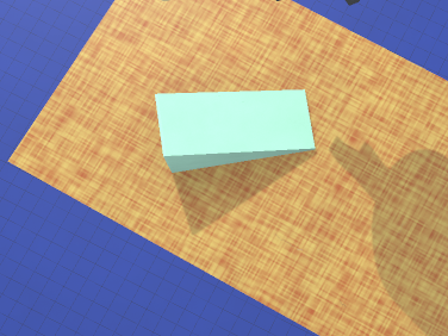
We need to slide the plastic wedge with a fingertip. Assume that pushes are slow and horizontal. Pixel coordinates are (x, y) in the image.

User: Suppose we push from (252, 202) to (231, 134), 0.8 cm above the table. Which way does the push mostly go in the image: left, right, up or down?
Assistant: up

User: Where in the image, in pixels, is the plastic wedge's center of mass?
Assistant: (216, 128)

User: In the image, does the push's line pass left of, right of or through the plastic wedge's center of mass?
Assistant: Right of it

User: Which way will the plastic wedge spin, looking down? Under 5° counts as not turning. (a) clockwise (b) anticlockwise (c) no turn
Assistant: b
